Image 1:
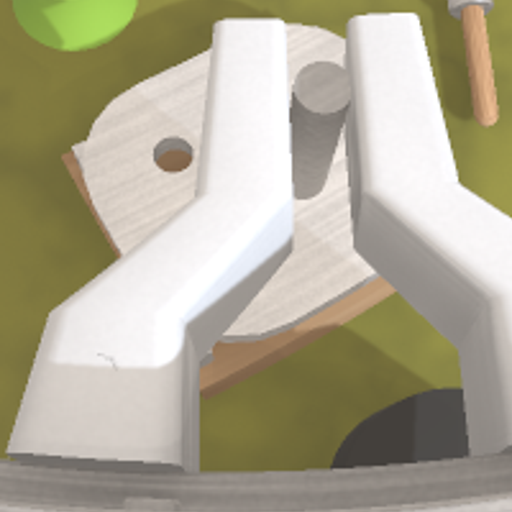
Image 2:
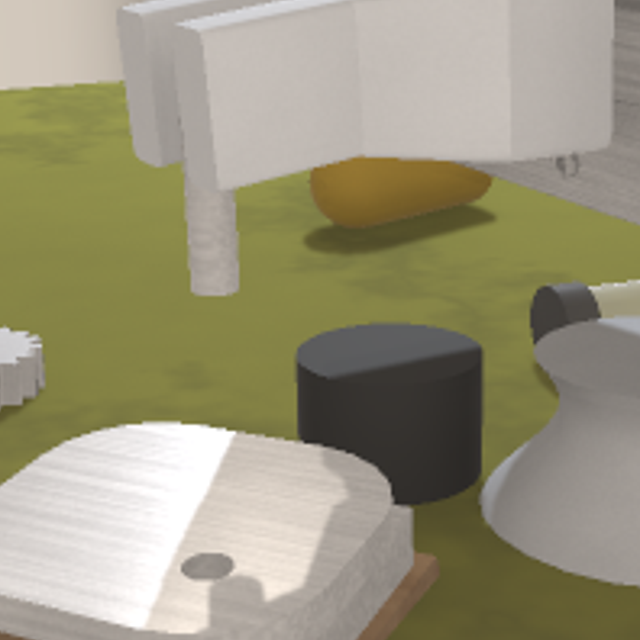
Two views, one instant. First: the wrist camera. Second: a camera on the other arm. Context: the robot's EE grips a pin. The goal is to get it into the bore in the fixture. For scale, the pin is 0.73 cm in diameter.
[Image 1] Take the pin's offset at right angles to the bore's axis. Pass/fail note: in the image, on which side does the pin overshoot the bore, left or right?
Right
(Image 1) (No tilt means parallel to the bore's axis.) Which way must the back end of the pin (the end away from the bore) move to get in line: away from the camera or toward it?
Away from the camera
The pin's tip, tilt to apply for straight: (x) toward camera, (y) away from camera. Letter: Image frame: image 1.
x
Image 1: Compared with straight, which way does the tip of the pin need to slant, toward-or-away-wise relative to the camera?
Toward the camera
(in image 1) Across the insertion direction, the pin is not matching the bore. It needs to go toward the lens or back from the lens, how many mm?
Back from the lens, 18.2 mm.
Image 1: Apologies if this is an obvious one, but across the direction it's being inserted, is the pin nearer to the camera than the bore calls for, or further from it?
nearer
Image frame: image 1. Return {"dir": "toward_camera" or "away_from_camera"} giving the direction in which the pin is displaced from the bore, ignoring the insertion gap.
{"dir": "toward_camera"}
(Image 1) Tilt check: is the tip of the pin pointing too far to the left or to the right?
left
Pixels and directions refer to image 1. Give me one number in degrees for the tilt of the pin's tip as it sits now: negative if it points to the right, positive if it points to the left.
+2°
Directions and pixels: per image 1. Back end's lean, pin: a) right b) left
a
